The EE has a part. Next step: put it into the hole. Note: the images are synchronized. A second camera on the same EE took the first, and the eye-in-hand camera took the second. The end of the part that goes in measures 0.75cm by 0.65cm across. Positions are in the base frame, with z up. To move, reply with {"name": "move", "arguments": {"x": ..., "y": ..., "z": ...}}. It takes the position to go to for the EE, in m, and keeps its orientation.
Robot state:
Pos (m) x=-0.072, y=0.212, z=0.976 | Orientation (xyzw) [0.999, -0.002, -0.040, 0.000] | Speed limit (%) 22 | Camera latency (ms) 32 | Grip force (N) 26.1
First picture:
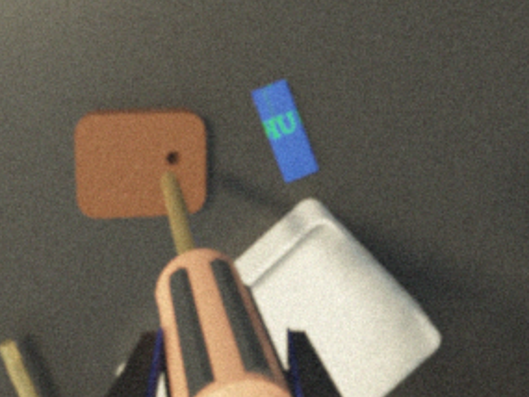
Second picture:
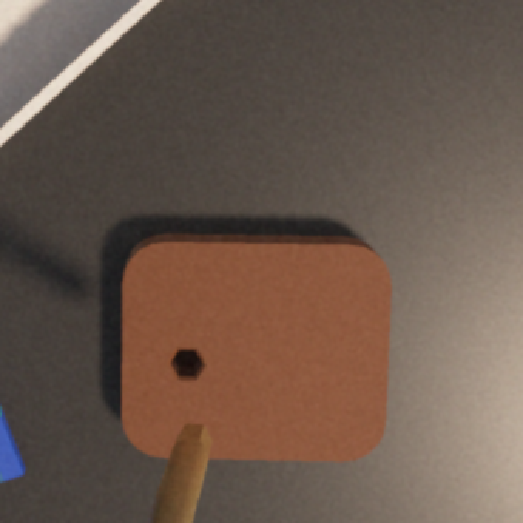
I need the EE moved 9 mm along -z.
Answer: {"name": "move", "arguments": {"x": -0.072, "y": 0.212, "z": 0.967}}
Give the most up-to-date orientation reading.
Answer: [0.999, -0.002, -0.040, 0.000]
